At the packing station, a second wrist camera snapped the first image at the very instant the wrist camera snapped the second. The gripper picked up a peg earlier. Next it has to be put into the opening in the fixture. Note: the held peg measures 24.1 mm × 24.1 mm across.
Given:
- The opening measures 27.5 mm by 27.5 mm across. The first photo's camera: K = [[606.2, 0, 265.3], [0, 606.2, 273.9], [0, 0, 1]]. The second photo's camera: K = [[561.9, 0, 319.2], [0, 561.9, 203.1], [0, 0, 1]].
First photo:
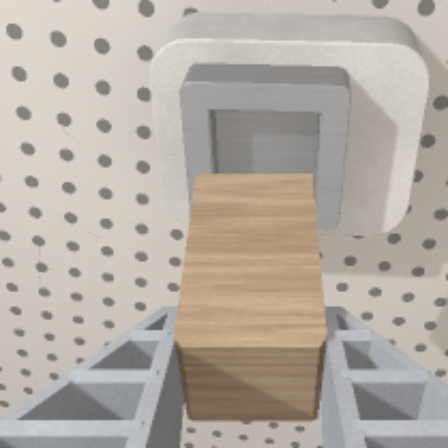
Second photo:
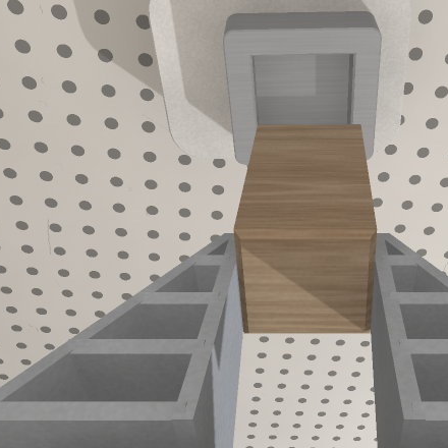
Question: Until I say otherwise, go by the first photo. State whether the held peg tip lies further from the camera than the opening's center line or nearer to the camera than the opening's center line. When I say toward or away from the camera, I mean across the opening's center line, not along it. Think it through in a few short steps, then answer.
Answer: The first photo: leading end at (254, 214), opening at (264, 162)
The second photo: leading end at (309, 167), opening at (303, 101)
Let g be the gap along the axis, d the offset away from the first photo's camera, and s the offset to the right in the first photo
s ≈ -0.7 mm
In the first photo it looks 11.6 mm out along the axis: 0.48 g + 0.88 d = 11.6
In the second photo it looks 16.1 mm out along the axis: 0.46 g - 0.87 d - 0.15 s = 16.1
Solving: g = 29.4 mm, d = -2.8 mm
=> Nearer
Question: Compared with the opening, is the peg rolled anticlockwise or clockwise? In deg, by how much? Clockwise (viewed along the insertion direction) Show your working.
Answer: Across its leading end, its midline runs from (206, 214) to (303, 214)
Matched to the opening, that would run from (206, 214) to (303, 214)
So it's rolled about 0°
=> 0 deg
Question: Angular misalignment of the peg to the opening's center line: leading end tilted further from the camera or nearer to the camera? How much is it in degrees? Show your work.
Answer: If it were straight, the peg would be seen about 34° from end-on
It's seen about 40° from end-on
Its tail end leans 40 - 34 = 6° further from the camera, so its leading end points nearer to the camera
=> 6 deg nearer
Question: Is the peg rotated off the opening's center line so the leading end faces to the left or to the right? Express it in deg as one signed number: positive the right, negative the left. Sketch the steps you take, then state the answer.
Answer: Leading end at (254, 214)
30 mm back along its center line: (252, 316)
If it were straight, that would be at (242, 304)
The difference has a component of 11.7 px to the right
At about 5.36 px/mm, that's 11.7 / 5.36 = 2.2 mm
Its tail end leans asin(2.2 / 30) = 4° that way, so its leading end points to the left
=> -4
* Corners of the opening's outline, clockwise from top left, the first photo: (209, 111), (320, 114), (314, 208), (215, 204)
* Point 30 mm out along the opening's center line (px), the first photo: (256, 227)
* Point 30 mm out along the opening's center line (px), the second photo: (308, 159)
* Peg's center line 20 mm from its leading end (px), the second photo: (308, 211)
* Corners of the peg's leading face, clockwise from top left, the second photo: (263, 127), (355, 127), (352, 205), (268, 205)
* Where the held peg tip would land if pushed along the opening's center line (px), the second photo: (305, 110)
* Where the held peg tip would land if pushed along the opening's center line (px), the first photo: (263, 152)
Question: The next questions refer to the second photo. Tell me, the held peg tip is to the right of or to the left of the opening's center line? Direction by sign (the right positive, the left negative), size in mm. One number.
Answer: 0.2
